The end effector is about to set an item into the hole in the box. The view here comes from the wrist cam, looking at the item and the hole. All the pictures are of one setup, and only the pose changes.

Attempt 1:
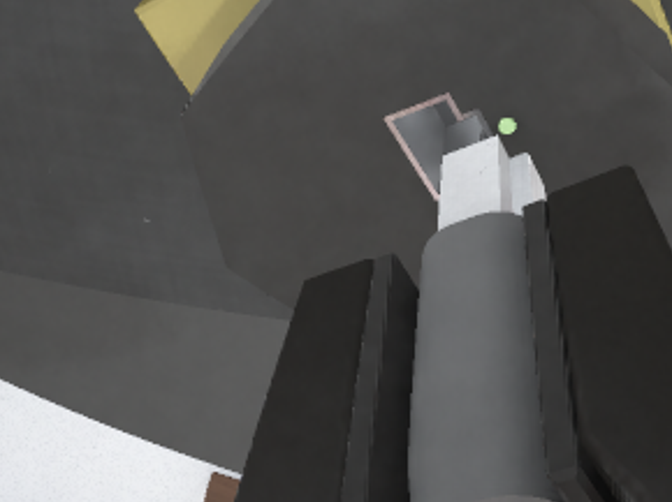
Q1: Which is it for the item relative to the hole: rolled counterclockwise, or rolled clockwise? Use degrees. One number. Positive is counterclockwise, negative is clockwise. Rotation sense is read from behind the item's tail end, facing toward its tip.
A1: -1
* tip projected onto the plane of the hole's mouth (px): [491, 150]

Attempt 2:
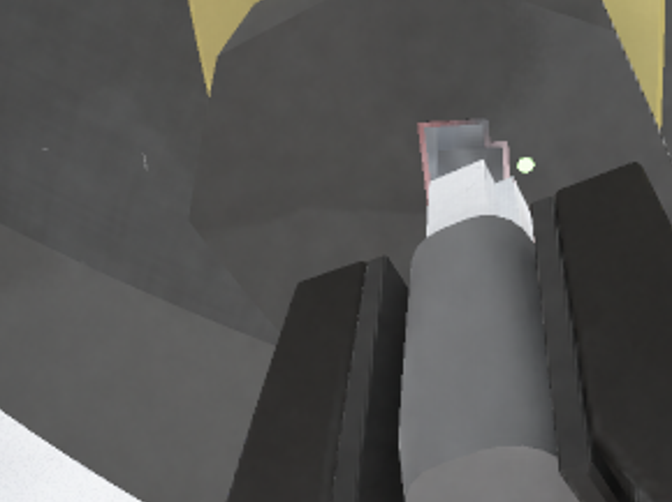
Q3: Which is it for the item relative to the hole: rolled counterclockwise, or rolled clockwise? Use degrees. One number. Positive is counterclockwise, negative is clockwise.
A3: 20
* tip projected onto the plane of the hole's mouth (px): [477, 165]

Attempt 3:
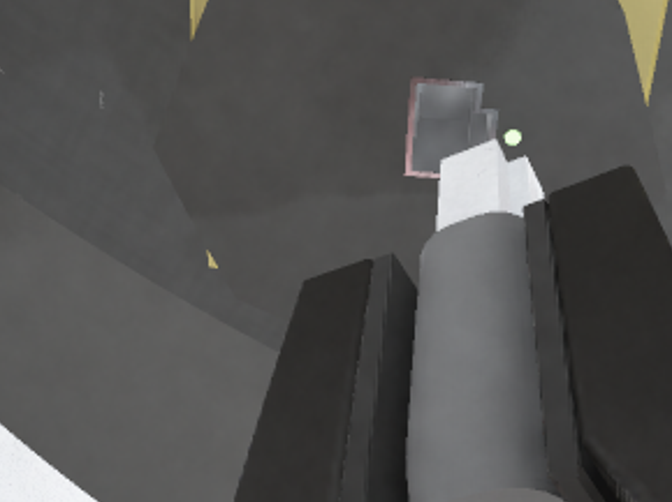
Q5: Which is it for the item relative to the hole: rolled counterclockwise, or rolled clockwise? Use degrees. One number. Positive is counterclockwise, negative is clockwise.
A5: 29
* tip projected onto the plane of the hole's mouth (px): [488, 148]

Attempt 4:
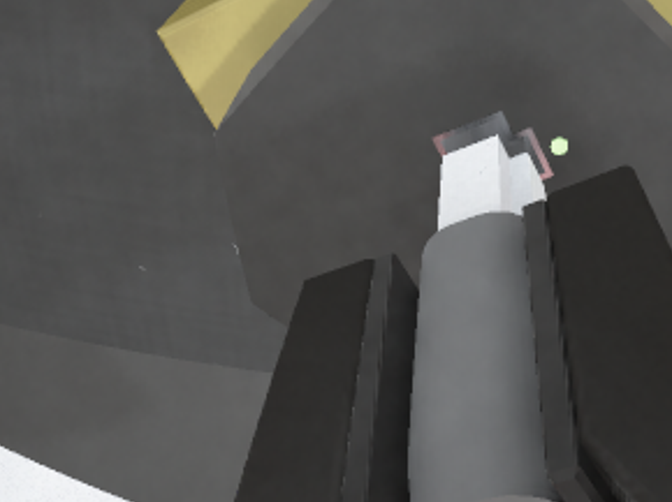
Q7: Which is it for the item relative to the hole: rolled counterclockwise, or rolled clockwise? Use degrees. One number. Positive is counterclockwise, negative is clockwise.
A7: 0
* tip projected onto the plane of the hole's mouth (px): [490, 171]

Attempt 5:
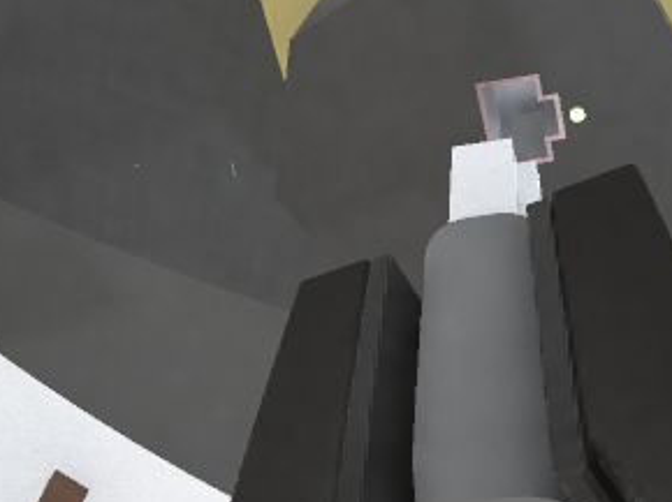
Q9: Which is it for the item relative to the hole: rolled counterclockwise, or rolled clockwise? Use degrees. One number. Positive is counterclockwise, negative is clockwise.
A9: -1
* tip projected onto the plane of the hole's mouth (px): [496, 103]
